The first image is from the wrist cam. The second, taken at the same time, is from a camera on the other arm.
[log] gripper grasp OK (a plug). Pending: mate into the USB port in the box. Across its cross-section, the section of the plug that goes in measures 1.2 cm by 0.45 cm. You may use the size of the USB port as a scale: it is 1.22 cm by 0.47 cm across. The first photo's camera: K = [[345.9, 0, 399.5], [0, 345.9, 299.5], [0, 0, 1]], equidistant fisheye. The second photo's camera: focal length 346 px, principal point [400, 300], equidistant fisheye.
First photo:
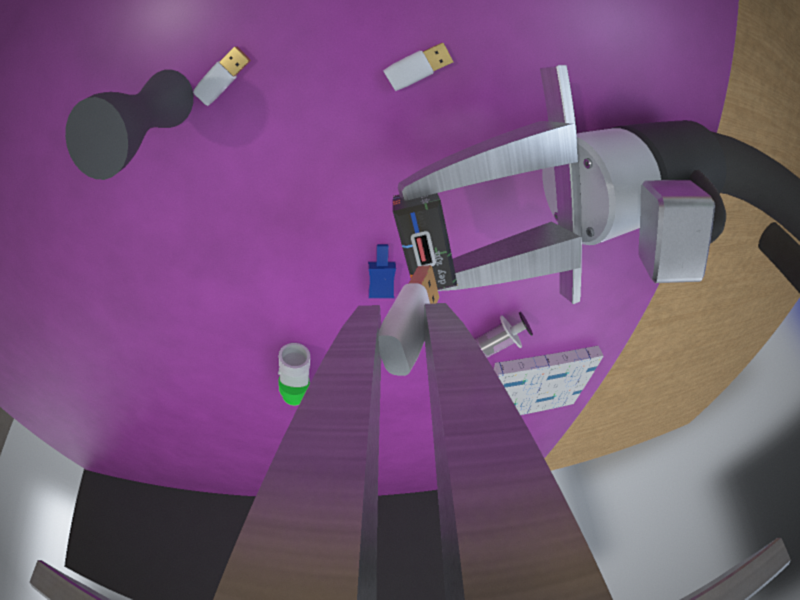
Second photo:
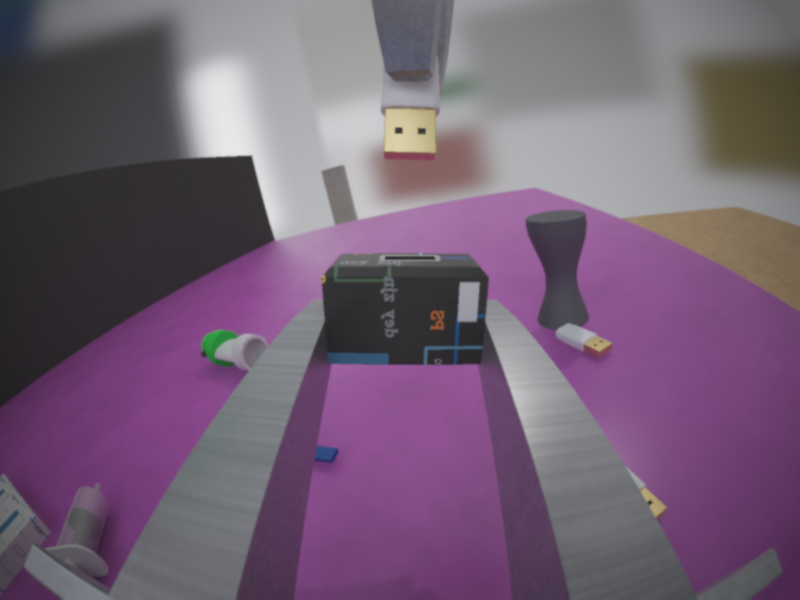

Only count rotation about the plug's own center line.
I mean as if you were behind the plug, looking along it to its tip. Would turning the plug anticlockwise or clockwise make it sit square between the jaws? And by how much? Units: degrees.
14° clockwise
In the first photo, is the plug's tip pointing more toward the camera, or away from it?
away
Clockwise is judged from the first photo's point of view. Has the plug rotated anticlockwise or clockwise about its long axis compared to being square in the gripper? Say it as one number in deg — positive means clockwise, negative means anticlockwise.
-14
